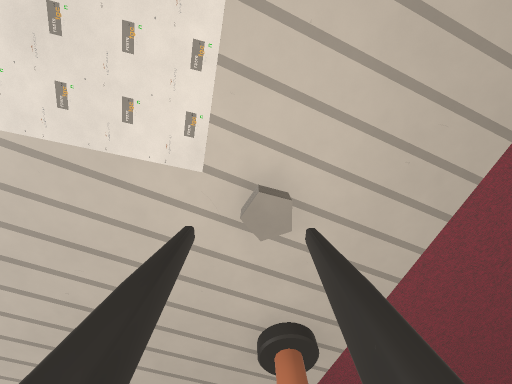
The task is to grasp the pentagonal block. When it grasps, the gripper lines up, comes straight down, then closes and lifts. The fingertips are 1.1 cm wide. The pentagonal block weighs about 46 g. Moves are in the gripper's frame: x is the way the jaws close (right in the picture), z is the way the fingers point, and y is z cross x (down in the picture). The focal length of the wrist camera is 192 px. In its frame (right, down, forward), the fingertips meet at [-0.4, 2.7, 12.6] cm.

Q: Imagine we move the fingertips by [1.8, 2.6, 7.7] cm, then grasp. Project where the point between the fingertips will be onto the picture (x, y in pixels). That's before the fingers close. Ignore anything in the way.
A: [267, 216]

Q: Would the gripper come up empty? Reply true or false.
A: false
